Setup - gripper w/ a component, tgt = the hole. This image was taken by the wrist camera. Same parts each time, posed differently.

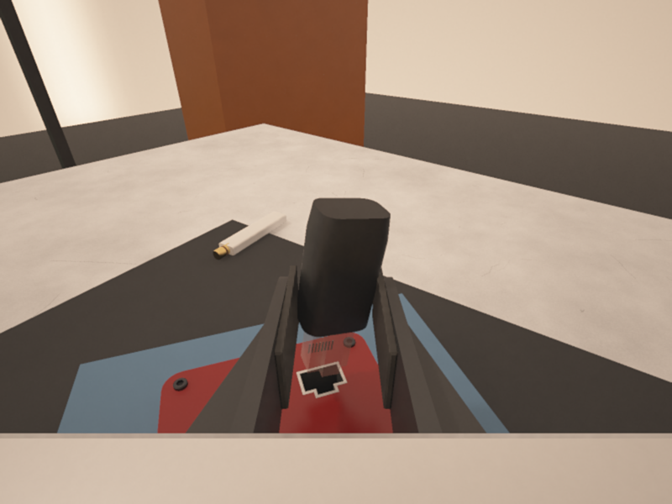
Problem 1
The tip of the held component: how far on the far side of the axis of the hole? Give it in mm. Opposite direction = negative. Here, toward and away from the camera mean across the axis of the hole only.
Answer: -3.0

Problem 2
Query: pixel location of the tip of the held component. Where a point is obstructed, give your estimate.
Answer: (323, 361)

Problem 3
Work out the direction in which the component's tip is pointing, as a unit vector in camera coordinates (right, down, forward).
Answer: [-0.15, 0.87, 0.47]

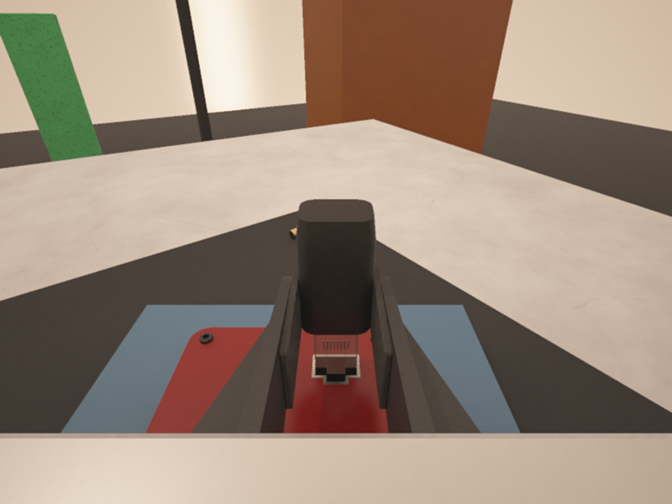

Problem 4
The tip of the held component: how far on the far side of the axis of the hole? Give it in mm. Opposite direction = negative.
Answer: 0.0

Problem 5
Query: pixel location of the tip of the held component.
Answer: (335, 359)

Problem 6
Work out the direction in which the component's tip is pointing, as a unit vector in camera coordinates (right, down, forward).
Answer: [0.00, 0.85, 0.52]

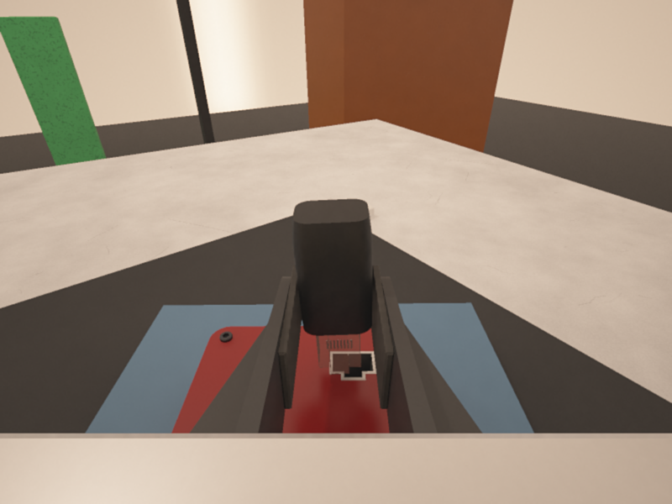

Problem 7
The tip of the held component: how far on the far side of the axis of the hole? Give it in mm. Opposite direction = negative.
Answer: -3.2

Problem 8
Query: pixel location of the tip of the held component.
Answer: (339, 358)

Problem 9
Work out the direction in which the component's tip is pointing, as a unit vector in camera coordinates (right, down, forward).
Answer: [0.05, 0.85, 0.53]

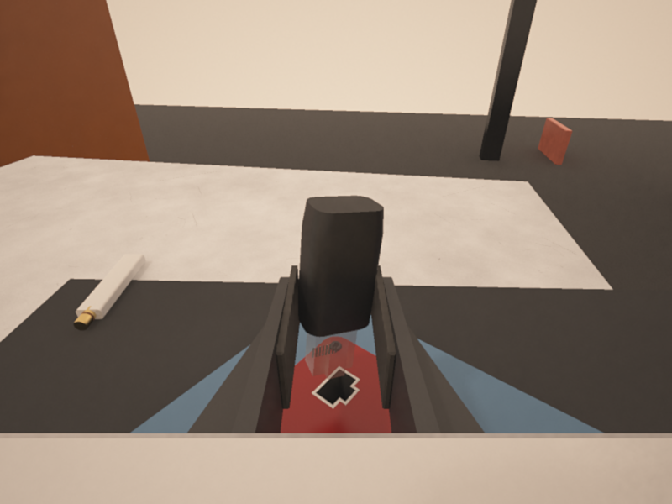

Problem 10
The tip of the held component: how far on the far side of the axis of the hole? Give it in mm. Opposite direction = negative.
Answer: -5.6

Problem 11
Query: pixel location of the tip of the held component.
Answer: (328, 364)

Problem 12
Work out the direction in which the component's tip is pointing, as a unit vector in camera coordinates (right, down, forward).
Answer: [-0.09, 0.90, 0.42]
